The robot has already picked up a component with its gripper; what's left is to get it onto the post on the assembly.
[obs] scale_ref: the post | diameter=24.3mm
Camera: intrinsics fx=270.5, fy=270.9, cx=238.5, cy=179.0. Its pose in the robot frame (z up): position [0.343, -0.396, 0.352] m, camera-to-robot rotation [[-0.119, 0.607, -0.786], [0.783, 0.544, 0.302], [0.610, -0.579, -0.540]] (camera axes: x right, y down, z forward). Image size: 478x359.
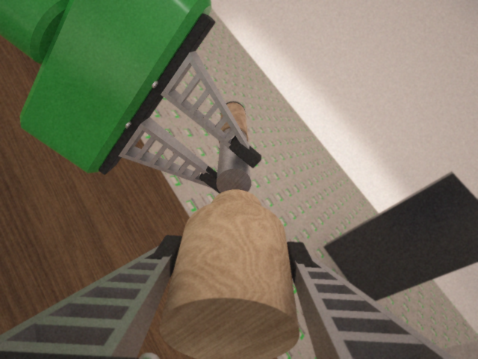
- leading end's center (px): (236, 209)
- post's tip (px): (233, 183)
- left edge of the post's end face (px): (216, 184)
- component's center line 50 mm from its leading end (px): (232, 283)
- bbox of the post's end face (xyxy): [216, 168, 251, 197]
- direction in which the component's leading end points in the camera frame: [0.03, -0.59, 0.81]
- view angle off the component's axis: 42.7°
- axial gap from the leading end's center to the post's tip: 27 mm
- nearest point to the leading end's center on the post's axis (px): (234, 208)
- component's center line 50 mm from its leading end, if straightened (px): (237, 279)
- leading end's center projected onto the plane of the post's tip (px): (235, 184)
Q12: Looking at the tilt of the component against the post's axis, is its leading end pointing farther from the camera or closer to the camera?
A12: closer
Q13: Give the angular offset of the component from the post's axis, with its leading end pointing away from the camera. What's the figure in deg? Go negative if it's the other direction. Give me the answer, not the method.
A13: -3.1
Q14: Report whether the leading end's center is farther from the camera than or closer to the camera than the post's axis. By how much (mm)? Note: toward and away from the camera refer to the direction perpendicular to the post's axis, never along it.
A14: farther, 1 mm
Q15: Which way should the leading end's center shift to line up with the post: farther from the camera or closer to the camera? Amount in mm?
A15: closer, 1 mm
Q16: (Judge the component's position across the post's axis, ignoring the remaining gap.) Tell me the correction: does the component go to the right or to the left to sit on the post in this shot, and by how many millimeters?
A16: To the left, 1 millimeter
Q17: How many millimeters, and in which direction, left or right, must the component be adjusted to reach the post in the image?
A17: 1 mm, left
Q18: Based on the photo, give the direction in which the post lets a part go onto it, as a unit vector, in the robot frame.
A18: [-0.99, -0.06, -0.15]
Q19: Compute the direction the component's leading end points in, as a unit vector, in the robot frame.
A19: [-1.00, -0.06, -0.07]
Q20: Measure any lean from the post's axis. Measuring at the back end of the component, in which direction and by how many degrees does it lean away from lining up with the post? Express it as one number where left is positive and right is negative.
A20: +2.9°
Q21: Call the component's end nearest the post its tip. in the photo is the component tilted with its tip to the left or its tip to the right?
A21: right
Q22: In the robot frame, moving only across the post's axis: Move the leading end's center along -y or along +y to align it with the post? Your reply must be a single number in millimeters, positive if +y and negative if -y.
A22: -1
